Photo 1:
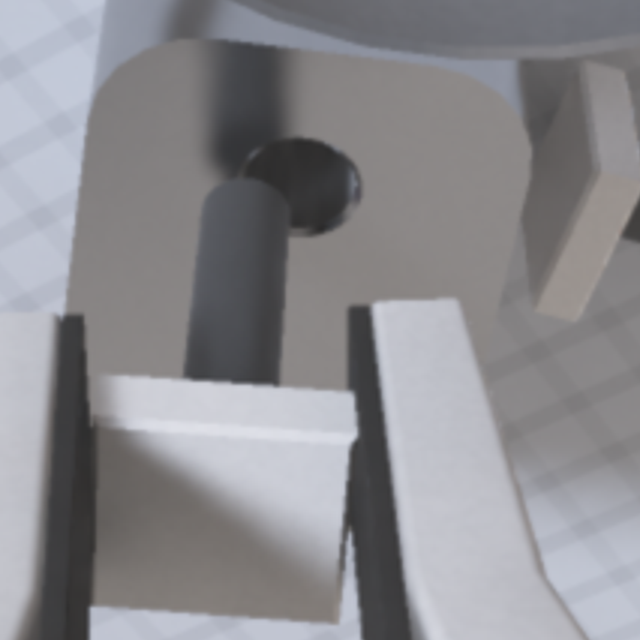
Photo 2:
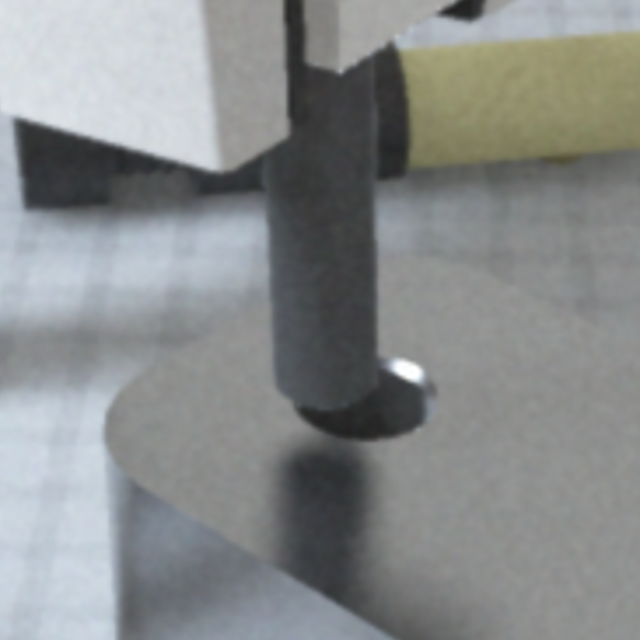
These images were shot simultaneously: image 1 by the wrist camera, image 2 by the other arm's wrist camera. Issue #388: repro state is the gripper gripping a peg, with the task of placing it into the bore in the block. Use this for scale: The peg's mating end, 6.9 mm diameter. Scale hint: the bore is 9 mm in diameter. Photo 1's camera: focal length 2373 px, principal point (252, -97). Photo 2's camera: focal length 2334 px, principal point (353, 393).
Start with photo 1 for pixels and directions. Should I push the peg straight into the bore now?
Not yet. Move the peg 4.1 mm right. Then push it straight in.

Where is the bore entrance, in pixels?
(298, 188)

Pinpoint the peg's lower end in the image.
(246, 208)

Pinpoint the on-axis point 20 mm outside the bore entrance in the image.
(294, 361)

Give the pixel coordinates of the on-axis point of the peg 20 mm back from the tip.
(231, 381)

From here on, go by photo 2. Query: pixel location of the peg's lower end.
(326, 385)

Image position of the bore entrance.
(365, 397)

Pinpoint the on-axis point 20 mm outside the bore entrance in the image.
(369, 141)

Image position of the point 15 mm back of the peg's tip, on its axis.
(320, 191)

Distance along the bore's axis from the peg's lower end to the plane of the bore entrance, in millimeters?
3.2 mm

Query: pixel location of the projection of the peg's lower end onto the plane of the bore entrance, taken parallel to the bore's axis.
(326, 424)

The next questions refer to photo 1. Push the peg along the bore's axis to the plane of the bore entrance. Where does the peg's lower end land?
(247, 183)

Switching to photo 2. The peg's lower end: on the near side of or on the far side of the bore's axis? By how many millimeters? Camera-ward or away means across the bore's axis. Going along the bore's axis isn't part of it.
3.1 mm to the near side

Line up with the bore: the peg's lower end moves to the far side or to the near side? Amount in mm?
3.1 mm to the far side
